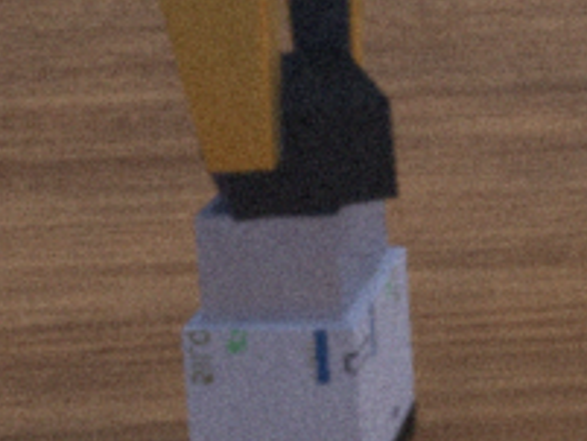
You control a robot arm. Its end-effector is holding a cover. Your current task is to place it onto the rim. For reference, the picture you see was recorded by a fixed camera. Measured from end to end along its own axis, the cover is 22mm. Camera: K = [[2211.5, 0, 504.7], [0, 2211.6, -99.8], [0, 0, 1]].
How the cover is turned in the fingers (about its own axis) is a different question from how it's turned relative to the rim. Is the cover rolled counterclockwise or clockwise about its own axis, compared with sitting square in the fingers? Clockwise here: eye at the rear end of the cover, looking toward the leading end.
counterclockwise
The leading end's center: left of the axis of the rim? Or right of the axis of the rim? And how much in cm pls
0.1 cm right
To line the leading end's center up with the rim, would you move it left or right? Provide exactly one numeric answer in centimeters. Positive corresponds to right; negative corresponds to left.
-0.1
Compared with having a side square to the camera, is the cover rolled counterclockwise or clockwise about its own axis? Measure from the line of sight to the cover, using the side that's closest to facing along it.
counterclockwise
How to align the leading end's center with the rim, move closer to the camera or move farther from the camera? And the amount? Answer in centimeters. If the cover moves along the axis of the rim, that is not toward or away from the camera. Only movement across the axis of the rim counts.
Can't tell exactly from this view: somewhere between 0.2 cm farther and 1.2 cm farther. I'd look again from closer, or from another side.
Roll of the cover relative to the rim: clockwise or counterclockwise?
counterclockwise
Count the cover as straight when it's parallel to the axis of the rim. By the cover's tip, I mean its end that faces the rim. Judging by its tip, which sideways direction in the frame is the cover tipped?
Right
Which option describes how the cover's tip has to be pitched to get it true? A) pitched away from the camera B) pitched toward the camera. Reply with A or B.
B
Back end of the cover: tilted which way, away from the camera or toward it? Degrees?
Toward the camera, 2°
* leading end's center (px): (295, 175)
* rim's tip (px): (292, 184)
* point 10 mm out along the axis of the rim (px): (289, 142)
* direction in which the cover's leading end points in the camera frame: [0.08, 0.98, 0.18]
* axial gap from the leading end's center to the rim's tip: 0.3 cm
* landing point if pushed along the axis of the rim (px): (296, 190)
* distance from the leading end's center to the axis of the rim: 0.5 cm
